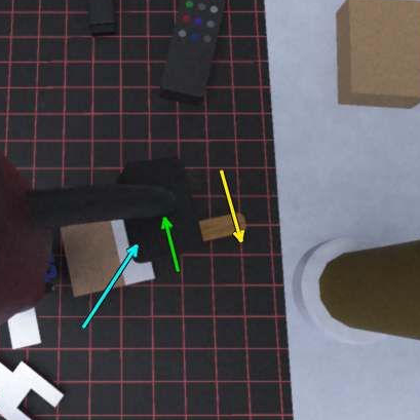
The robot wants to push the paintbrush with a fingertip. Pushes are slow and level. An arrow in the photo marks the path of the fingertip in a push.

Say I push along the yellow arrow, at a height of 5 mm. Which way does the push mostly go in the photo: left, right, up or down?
down

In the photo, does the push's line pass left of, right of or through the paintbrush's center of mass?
Right of it

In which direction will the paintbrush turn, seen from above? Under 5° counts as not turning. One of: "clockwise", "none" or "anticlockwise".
clockwise
